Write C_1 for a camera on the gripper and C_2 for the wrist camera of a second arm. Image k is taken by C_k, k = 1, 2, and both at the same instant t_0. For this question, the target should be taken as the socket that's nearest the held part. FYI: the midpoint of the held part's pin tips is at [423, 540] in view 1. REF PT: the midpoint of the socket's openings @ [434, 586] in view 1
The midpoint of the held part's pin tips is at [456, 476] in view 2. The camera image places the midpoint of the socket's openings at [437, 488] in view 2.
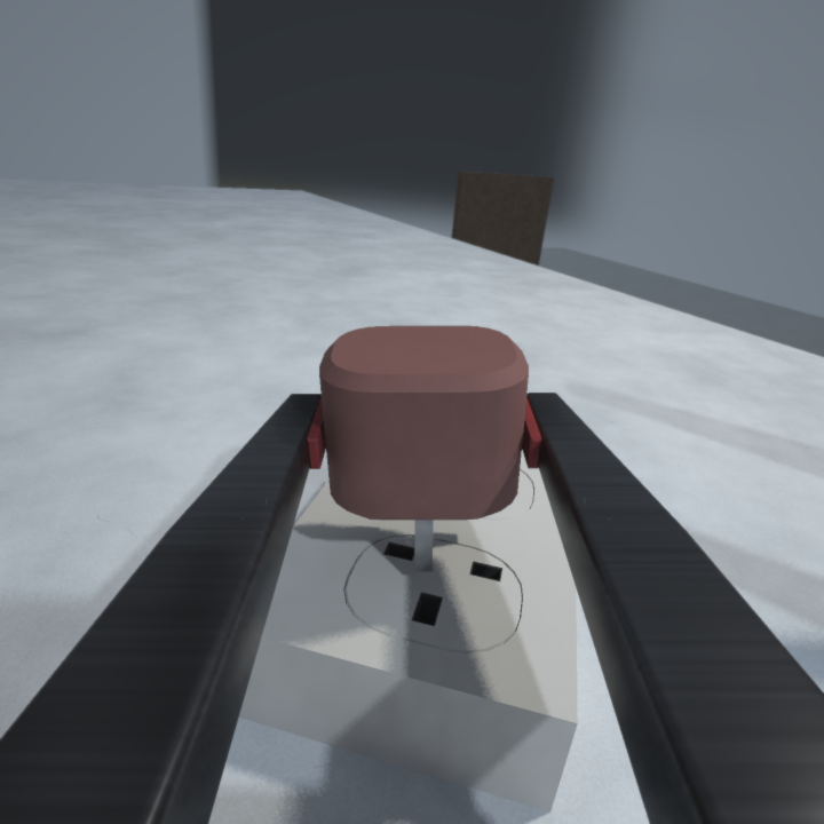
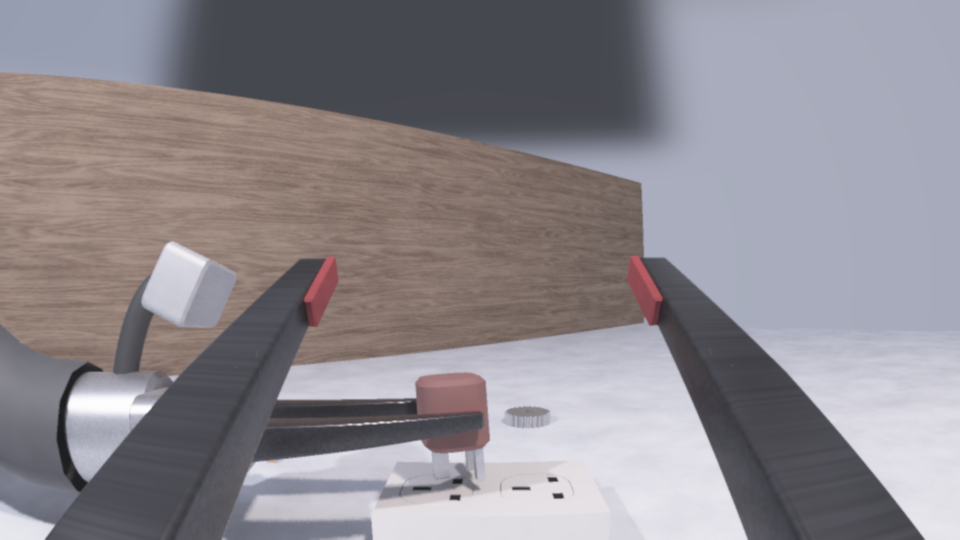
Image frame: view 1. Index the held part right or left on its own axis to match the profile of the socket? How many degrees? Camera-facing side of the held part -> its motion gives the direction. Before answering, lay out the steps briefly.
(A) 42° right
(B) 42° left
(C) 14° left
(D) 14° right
Across its lower end, its midline runs from [366, 540] to [480, 540]
Matched to the socket, that would run from [369, 531] to [480, 549]
So it's rolled about 14° right
Final answer: C
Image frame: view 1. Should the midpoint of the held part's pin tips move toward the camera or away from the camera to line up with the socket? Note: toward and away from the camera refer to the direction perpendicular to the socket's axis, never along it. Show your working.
View 1: lower end at [423, 540], socket at [434, 586]
View 2: lower end at [456, 476], socket at [437, 488]
Let g be the gap along the axis, d the offset away from view 1's camera, and s the offset to the right in view 1
s ≈ -4.0 mm
In view 1 it looks 10.4 mm out along the axis: 0.75 g + 0.66 d + 0.01 s = 10.4
In view 2 it looks 10.1 mm across the axis (right is positive): 1.0 d + 0.04 s = 10.1
Solving: g = 4.9 mm, d = 10.3 mm
Final answer: Toward
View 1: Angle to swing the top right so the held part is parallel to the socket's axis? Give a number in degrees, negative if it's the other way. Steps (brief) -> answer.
Lower end at [423, 540]
50 mm back along its center line: [423, 352]
If it were straight, that would be at [445, 349]
The difference has a component of 20.7 px left
At about 4.78 px/mm, that's 20.7 / 4.78 = 4.3 mm
Its top leans asin(4.3 / 50) = 5° that way, so its lower end points right
Final answer: 5
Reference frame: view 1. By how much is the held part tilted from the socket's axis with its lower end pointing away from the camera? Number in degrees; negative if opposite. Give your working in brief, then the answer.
Lower end at [423, 540]
50 mm back along its center line: [423, 352]
If it were straight, that would be at [445, 349]
The difference has a component of 4.2 px toward the camera
At about 1.56 px/mm, that's 4.2 / 1.56 = 2.7 mm
Its top leans asin(2.7 / 50) = 3° that way, so its lower end points away from the camera
Final answer: 3
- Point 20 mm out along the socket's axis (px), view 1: [443, 516]
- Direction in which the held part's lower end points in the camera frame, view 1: [0.01, 0.88, 0.47]
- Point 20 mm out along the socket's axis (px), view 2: [436, 451]
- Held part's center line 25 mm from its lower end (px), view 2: [453, 428]
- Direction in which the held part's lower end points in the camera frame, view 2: [0.08, 0.99, -0.09]
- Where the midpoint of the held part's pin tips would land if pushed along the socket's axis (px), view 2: [457, 485]
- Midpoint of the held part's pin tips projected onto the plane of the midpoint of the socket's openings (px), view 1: [421, 556]
